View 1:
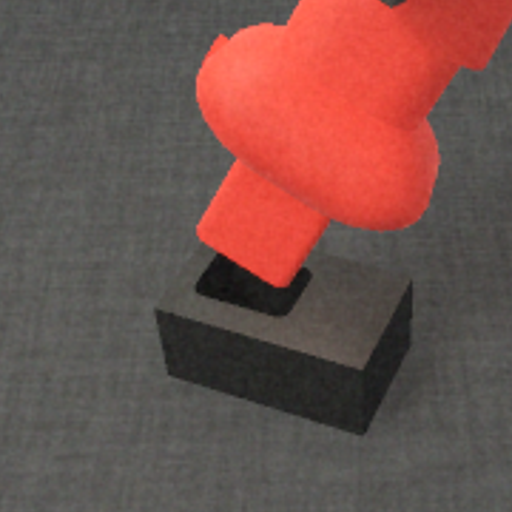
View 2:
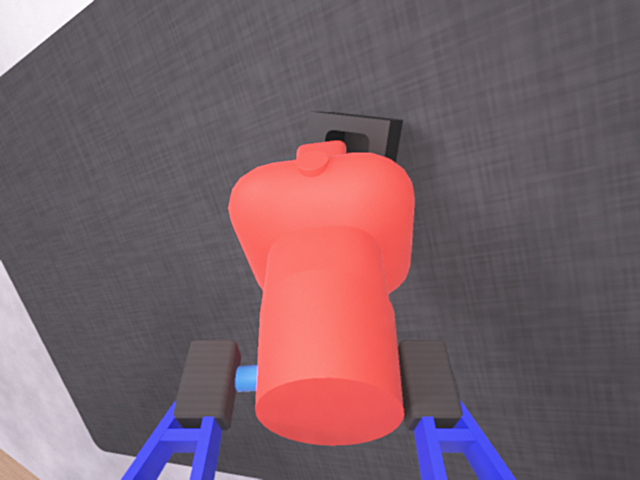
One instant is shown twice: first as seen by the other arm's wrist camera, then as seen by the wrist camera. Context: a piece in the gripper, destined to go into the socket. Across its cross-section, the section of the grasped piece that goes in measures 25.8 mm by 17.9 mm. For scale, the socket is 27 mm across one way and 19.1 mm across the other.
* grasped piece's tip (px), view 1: x=247, y=250
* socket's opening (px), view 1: x=253, y=281
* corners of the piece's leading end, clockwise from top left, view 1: x=213, y=210, x=296, y=263, x=282, y=291, x=194, y=236
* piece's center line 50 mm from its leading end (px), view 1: x=352, y=78
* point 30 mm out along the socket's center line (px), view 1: x=242, y=189
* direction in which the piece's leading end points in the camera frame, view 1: [-0.51, 0.70, 0.51]
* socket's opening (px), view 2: x=343, y=165
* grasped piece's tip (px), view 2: x=325, y=170
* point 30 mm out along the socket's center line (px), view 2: x=314, y=176
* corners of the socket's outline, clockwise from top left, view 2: x=326, y=128, x=370, y=134, x=361, y=201, x=319, y=193
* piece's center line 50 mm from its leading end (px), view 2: x=327, y=270
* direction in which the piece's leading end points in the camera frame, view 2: [0.00, -0.73, 0.68]
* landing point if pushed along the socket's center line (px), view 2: x=337, y=166
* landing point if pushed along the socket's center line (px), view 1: x=251, y=289
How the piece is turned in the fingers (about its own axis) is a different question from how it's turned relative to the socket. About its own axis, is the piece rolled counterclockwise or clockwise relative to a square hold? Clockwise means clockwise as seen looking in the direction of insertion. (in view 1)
counterclockwise
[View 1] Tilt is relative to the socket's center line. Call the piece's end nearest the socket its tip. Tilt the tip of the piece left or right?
Right
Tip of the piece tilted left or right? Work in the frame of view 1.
Left
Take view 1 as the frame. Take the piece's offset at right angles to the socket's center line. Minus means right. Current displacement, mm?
0.7 mm
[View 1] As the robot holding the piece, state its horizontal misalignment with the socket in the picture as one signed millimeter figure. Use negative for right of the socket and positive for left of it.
+0.7 mm
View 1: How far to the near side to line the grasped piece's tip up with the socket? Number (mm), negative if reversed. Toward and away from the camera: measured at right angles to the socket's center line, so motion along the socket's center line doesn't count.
-3.0
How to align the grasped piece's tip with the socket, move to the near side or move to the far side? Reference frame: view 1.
far side
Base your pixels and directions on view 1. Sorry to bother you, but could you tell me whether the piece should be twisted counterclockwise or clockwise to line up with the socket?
Clockwise
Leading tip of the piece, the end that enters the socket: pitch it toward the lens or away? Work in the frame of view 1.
Away
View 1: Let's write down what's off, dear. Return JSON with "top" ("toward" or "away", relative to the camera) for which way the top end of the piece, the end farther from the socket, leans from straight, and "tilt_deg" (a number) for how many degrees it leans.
{"top": "away", "tilt_deg": 9}
